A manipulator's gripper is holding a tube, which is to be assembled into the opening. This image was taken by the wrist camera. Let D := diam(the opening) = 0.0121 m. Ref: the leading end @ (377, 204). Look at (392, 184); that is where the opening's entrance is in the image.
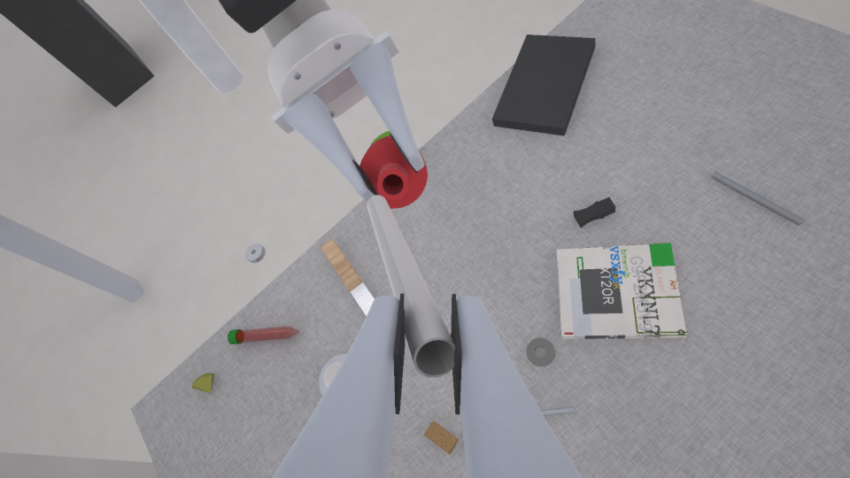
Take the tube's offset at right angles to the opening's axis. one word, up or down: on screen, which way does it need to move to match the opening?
up
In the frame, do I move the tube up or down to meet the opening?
up
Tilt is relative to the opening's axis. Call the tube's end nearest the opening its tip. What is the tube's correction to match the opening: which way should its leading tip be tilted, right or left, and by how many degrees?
Right, 7 degrees
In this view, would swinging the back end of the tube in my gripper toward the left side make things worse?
No
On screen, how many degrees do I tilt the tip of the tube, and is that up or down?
2°, down
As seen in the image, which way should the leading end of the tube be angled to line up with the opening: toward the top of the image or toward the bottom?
bottom
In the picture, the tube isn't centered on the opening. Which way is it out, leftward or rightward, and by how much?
Leftward, 7.7 mm
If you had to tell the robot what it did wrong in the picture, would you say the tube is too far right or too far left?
I'd say it's too far left.
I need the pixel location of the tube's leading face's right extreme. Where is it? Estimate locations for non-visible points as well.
(387, 204)
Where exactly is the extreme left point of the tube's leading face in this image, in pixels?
(366, 205)
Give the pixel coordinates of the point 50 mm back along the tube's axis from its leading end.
(388, 234)
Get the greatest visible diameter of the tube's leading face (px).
20 px
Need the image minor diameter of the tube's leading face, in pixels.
20 px
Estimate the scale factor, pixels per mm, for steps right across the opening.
1.7
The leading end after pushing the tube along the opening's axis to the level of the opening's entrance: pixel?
(379, 191)
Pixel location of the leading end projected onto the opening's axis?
(392, 196)
